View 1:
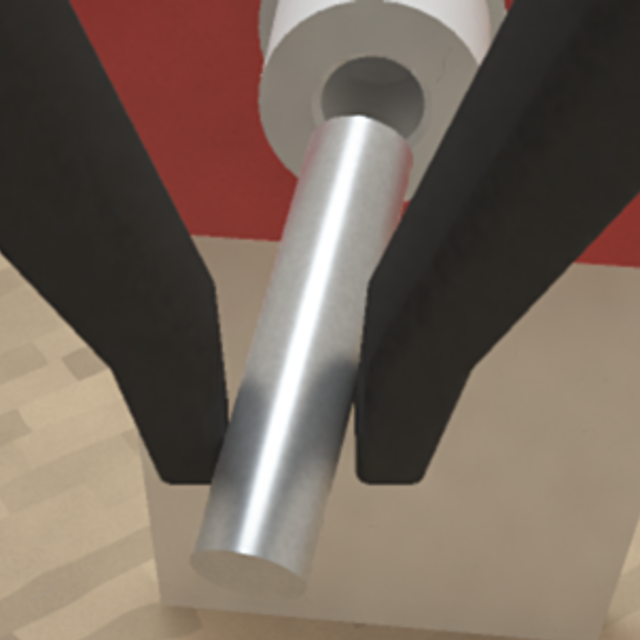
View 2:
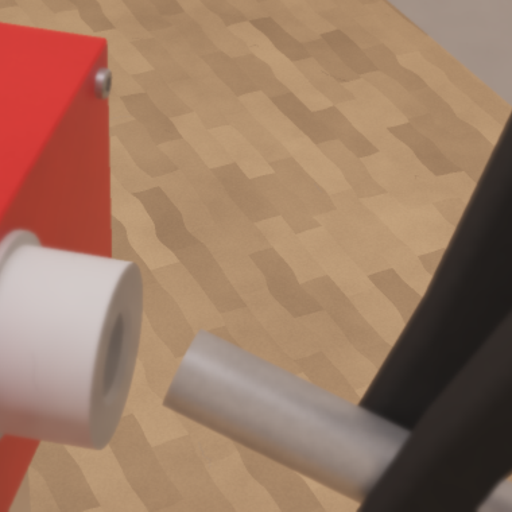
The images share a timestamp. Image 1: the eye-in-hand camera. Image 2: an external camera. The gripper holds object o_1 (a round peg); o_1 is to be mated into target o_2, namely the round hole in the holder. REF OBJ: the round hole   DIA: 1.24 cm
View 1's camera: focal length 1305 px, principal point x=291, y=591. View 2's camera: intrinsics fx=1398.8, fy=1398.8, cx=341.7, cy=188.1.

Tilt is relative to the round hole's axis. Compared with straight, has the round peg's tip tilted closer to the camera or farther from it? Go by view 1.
Closer to the camera.
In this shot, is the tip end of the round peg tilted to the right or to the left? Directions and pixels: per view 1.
It's tilted to the right.
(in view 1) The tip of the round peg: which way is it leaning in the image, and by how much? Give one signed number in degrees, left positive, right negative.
-6.3°
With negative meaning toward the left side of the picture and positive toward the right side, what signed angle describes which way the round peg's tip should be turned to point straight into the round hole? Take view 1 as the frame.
-6.3°
